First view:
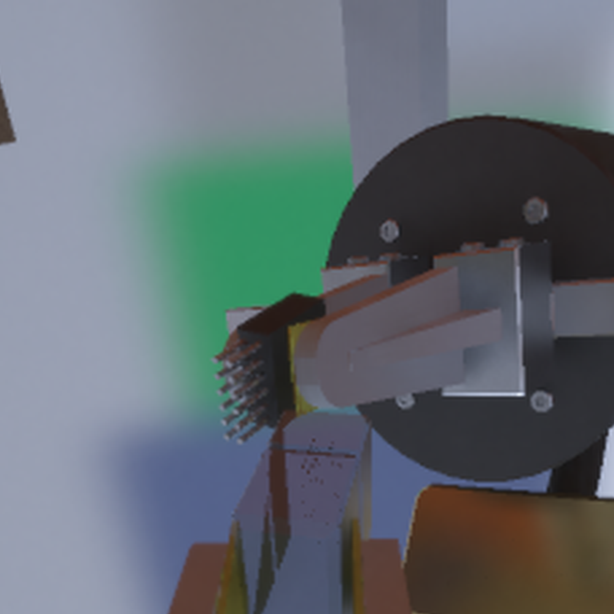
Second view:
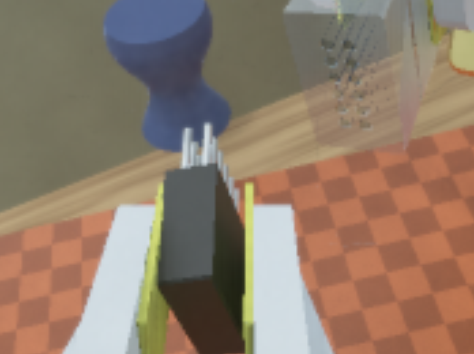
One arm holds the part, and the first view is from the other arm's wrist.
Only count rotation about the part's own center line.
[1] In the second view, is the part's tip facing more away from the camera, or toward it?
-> away
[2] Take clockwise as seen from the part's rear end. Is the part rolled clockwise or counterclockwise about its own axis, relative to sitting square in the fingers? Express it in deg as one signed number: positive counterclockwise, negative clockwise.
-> 14
